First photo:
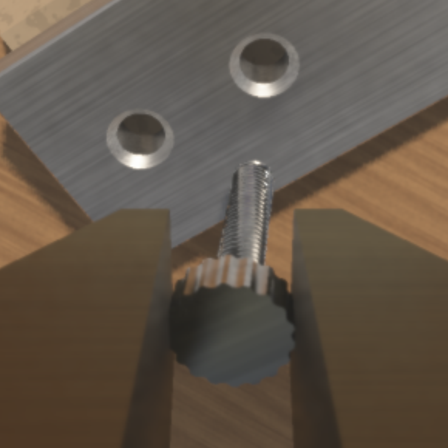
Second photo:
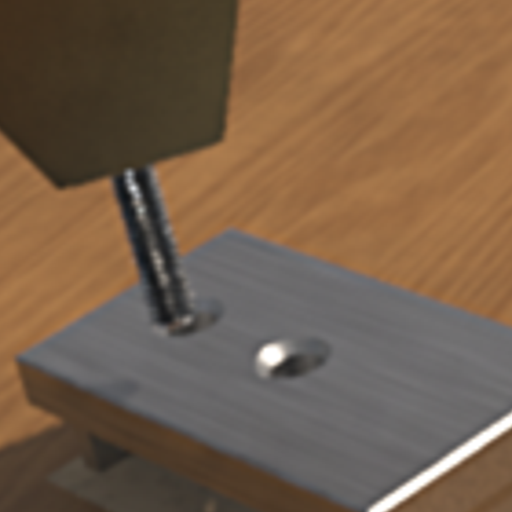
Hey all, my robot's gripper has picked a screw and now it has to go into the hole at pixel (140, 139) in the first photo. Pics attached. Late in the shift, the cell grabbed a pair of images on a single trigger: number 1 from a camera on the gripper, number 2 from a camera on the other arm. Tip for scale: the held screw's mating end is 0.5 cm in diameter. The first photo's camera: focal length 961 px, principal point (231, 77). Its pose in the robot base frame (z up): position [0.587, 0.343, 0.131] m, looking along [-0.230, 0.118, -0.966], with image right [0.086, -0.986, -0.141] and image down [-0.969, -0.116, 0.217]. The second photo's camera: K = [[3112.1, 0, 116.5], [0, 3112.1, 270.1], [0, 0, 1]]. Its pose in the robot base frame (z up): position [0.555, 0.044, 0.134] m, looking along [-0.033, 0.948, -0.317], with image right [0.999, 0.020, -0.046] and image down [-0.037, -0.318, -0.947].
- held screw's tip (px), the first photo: (253, 178)
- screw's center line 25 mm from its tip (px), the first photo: (231, 319)
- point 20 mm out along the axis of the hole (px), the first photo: (123, 231)
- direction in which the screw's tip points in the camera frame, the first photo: [0.10, -0.43, 0.90]
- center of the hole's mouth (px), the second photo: (188, 316)
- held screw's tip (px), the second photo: (174, 318)
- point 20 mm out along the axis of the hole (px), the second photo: (144, 157)
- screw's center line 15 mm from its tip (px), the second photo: (136, 189)
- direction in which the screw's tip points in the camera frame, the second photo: [0.27, 0.90, 0.36]
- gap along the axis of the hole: 7 mm
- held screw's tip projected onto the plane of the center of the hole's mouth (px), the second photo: (191, 378)
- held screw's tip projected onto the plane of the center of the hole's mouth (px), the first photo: (252, 146)
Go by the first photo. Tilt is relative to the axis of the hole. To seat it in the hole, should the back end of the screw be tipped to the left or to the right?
right
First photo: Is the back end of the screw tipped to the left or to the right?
left
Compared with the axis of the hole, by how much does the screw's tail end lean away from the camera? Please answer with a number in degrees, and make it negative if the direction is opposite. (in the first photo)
1.1
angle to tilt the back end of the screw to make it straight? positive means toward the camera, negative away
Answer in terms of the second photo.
+5.7°
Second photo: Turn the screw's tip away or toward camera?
away
